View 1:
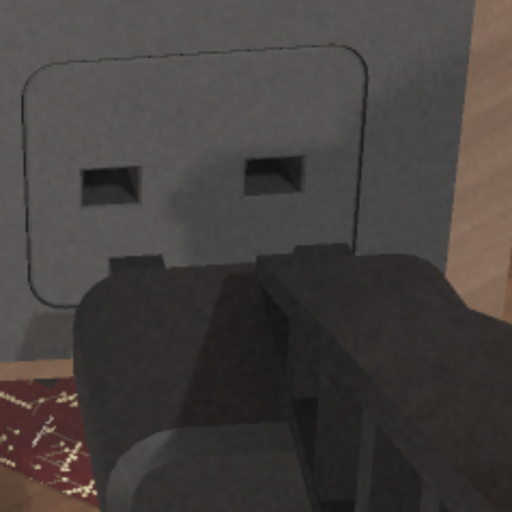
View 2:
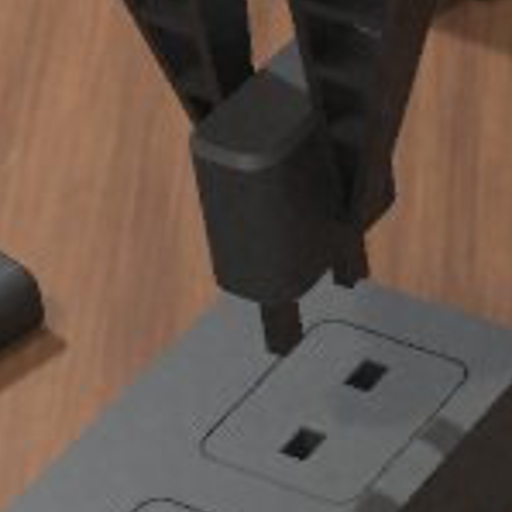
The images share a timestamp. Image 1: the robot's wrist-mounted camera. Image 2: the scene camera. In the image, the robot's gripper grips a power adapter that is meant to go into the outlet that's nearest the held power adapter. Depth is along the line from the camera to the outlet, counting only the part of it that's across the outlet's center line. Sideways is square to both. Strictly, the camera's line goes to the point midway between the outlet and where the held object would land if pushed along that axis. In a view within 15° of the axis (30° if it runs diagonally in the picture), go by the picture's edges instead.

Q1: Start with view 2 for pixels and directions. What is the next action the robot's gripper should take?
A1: It's lined up and straight, so guide it straight in.
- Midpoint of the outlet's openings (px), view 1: [192, 182]
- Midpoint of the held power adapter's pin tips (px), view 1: [226, 263]
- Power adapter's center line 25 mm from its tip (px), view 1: [273, 370]
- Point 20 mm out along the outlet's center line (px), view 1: [221, 247]
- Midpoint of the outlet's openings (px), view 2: [335, 408]
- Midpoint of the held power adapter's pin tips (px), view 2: [319, 312]
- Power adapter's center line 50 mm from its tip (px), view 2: [283, 94]
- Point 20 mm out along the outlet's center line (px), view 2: [322, 329]
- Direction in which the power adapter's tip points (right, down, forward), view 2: [0.04, 0.71, 0.70]
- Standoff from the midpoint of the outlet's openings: 24.3 mm
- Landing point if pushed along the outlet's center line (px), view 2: [335, 409]
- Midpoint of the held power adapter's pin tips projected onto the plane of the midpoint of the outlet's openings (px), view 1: [191, 183]
